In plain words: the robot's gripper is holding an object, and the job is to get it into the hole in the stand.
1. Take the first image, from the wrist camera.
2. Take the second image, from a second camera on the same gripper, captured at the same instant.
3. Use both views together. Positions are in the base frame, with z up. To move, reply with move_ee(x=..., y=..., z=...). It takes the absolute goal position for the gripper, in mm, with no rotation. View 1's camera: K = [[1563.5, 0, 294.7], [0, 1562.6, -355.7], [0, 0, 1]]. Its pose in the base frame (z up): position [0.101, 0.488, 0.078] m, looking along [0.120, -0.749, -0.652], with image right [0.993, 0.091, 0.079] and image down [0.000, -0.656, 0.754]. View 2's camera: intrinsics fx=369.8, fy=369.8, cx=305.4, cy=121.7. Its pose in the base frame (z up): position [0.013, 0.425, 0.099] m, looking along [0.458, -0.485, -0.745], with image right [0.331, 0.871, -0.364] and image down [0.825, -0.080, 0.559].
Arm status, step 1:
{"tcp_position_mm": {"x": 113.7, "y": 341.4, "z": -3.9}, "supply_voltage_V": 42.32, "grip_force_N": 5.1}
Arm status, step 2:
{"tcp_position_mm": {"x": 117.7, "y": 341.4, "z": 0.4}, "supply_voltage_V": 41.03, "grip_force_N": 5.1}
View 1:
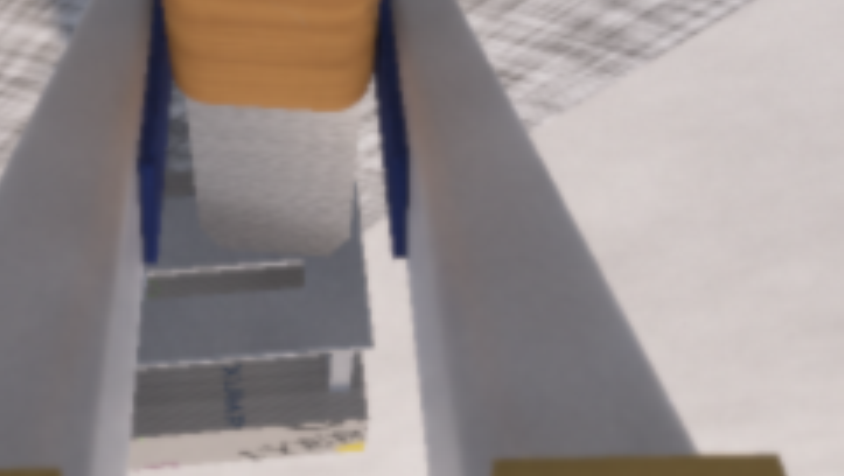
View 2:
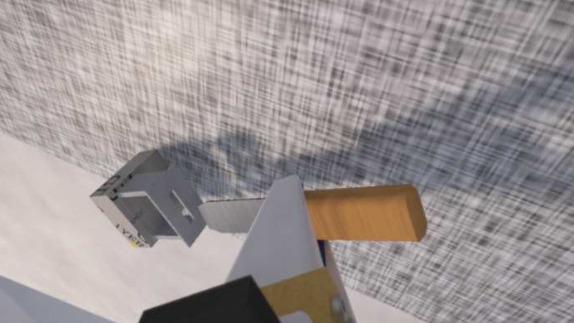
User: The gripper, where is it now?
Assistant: {"x": 117.7, "y": 341.4, "z": 0.4}
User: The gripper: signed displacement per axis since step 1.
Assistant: {"x": 4.0, "y": 0.0, "z": 4.3}
